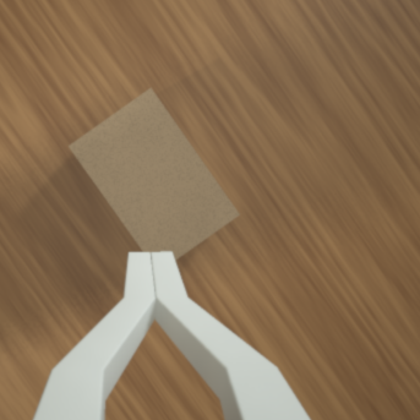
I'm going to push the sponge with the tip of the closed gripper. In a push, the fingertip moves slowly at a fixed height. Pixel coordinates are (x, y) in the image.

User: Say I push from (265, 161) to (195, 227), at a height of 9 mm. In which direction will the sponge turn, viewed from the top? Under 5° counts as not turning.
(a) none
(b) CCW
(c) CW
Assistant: c
